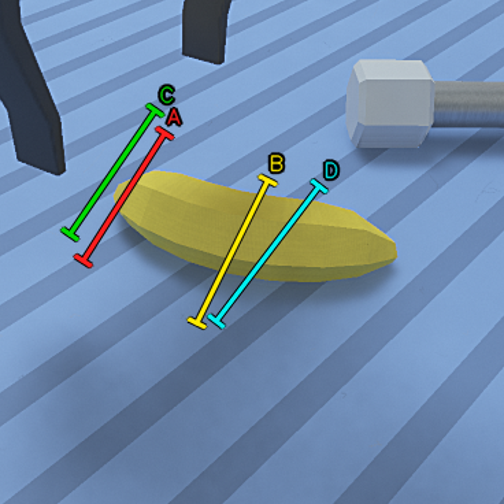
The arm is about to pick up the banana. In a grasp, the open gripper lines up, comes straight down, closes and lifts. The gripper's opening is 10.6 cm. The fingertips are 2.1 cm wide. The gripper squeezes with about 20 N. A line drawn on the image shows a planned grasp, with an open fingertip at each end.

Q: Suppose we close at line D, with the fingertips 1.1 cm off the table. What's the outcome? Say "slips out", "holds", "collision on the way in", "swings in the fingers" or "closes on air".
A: holds
